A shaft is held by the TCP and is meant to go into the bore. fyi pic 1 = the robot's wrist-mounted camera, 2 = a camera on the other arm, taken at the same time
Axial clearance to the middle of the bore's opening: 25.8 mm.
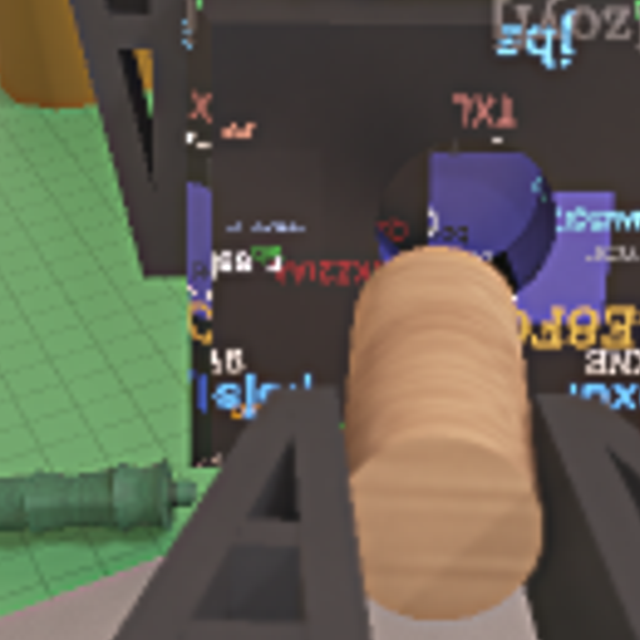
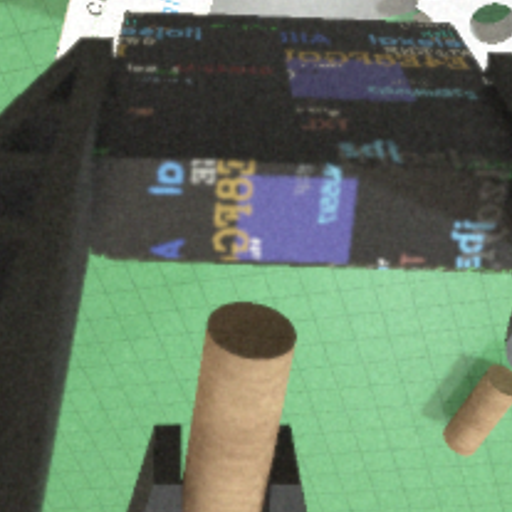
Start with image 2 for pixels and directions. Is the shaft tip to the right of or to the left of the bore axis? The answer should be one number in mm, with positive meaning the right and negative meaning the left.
-5.4
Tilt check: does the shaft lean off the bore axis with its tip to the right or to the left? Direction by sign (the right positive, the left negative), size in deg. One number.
5
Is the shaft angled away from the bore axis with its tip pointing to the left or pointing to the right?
right
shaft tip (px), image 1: x=435, y=324
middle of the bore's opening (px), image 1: x=467, y=225
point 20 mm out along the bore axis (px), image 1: x=490, y=299
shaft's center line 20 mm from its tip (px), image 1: x=436, y=417
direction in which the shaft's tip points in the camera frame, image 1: [0.07, -0.42, 0.91]
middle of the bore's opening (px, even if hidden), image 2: x=299, y=186
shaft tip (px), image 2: x=251, y=329
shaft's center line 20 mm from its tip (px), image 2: x=233, y=428
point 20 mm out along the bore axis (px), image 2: x=289, y=300
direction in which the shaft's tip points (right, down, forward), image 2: [0.13, -0.91, -0.38]
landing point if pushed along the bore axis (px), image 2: x=262, y=185
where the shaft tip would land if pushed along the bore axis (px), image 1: x=411, y=226
